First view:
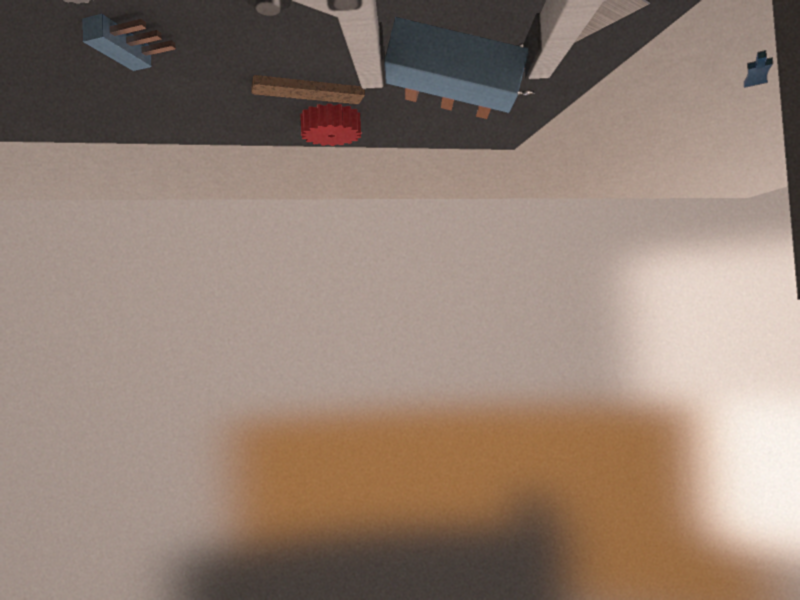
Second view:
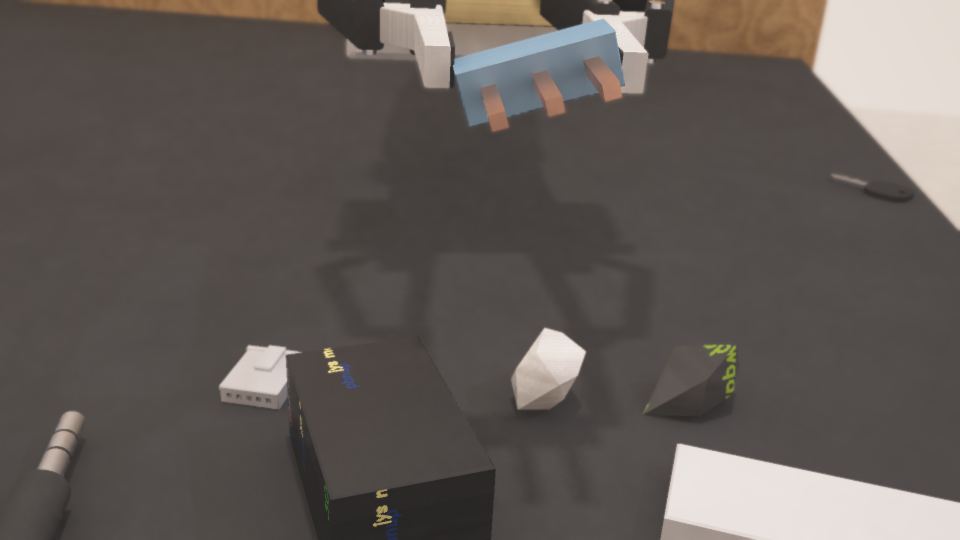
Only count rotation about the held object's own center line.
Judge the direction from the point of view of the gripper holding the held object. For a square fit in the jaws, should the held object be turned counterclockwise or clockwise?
Counterclockwise
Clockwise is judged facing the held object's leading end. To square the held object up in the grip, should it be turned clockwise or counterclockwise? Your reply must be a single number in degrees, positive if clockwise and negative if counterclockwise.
17
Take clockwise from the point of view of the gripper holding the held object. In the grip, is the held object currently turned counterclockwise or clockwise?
Clockwise
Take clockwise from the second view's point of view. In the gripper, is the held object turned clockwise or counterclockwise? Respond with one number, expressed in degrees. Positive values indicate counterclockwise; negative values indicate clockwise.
17
